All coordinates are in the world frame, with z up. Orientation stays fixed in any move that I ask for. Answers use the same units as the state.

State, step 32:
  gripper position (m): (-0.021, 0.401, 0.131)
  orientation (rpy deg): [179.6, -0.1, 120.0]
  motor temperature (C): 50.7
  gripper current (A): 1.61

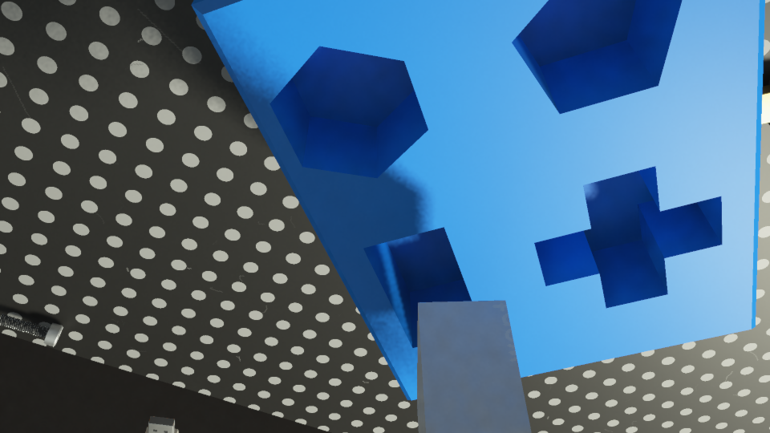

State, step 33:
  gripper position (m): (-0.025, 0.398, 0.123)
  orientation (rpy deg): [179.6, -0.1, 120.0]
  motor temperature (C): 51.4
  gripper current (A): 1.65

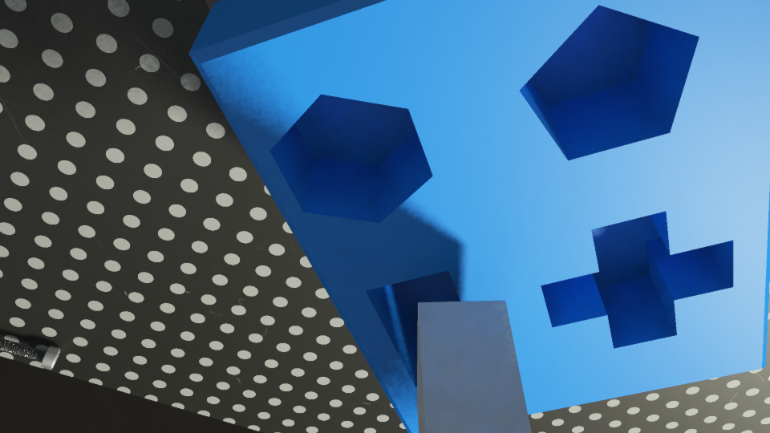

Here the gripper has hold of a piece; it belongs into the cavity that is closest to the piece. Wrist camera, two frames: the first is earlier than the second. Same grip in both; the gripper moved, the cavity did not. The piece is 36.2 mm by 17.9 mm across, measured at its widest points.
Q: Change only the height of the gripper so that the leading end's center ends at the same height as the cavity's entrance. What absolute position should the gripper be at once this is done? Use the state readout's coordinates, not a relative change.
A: (-0.025, 0.398, 0.115)
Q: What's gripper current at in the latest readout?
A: 1.65 A
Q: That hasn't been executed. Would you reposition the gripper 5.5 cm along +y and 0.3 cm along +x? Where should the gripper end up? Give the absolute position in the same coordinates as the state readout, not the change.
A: (-0.022, 0.453, 0.123)
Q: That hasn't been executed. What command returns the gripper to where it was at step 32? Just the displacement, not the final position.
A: (0.004, 0.003, 0.008)
